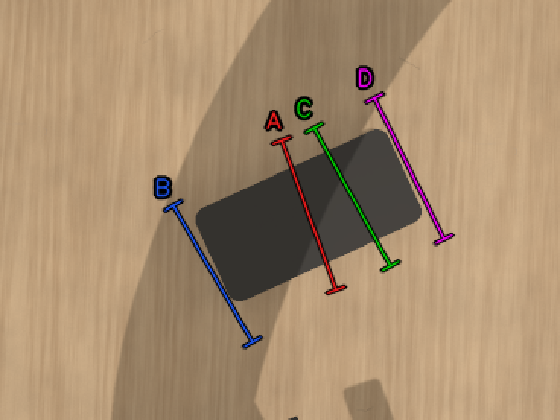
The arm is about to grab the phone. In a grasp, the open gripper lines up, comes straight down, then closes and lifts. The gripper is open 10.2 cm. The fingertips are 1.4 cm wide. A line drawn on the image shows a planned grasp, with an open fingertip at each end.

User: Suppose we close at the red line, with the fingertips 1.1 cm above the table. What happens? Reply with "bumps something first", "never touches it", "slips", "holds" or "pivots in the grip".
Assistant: never touches it
